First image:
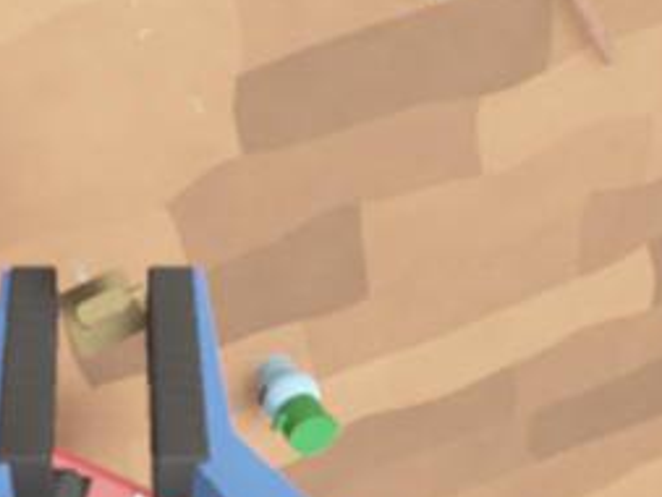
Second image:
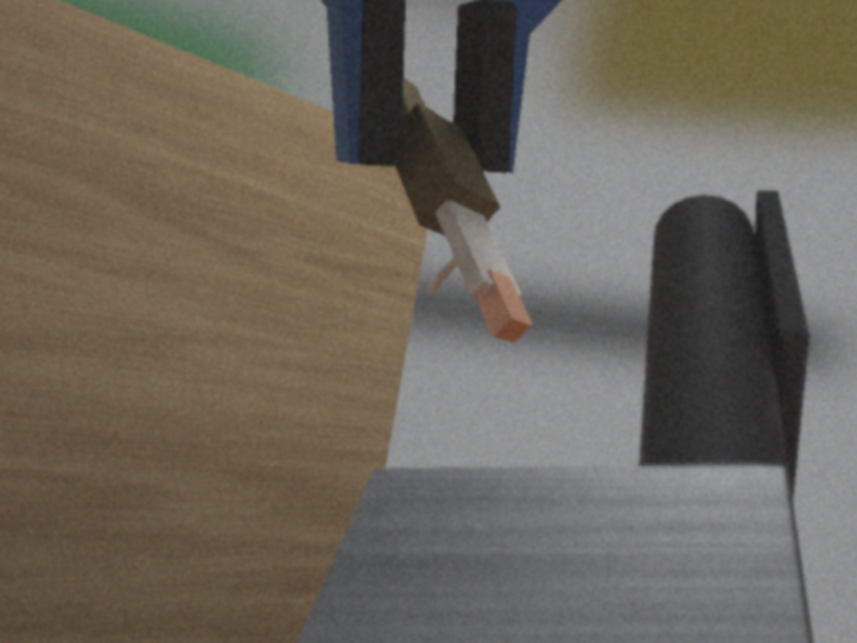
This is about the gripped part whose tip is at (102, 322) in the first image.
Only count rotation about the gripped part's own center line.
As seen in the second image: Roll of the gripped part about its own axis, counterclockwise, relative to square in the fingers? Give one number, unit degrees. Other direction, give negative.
-25

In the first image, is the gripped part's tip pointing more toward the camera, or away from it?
Away
